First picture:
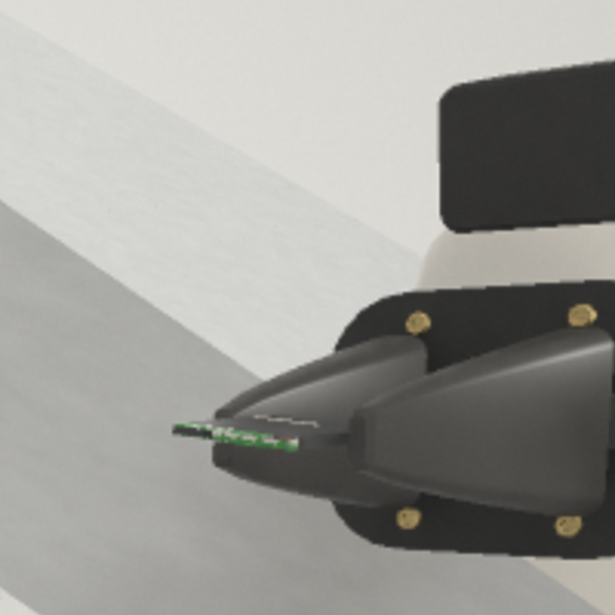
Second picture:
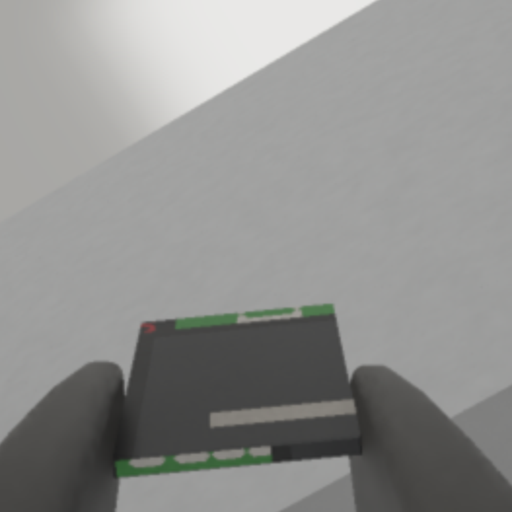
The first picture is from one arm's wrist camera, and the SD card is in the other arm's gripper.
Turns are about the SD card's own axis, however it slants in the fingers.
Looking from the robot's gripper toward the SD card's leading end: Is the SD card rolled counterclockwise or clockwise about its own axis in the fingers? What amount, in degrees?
7 deg counterclockwise
